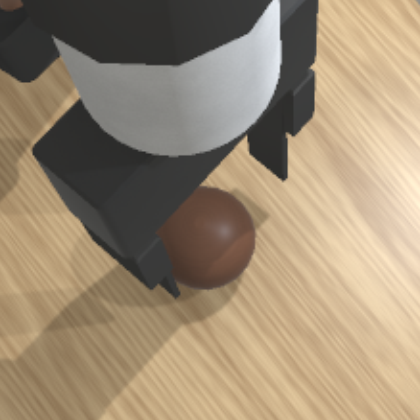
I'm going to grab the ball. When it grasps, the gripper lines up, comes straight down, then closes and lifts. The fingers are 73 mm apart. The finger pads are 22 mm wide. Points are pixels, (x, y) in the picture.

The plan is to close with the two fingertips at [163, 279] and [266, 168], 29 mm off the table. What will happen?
It's held firmly, and lifts cleanly.
